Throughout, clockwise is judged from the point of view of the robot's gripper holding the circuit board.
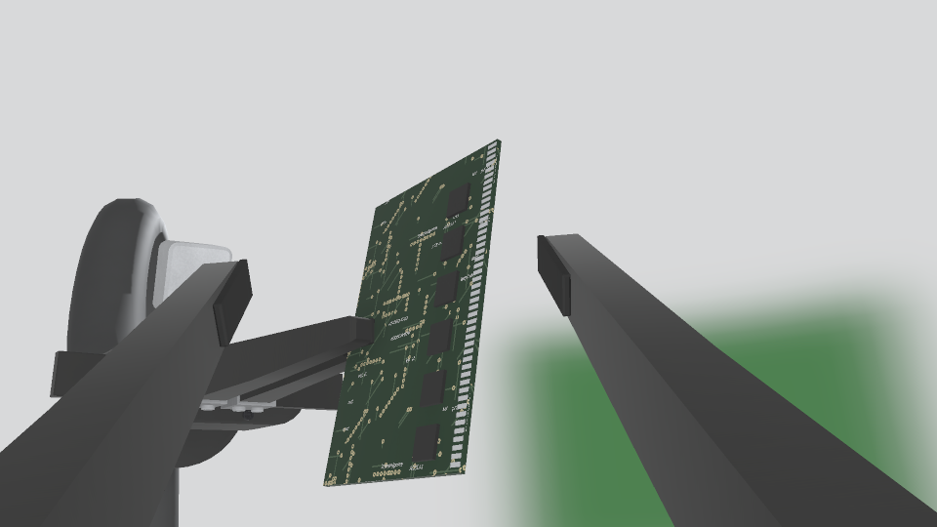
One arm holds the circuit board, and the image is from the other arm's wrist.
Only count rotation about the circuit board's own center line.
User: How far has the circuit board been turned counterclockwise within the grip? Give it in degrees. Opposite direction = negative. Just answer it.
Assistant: 11.9
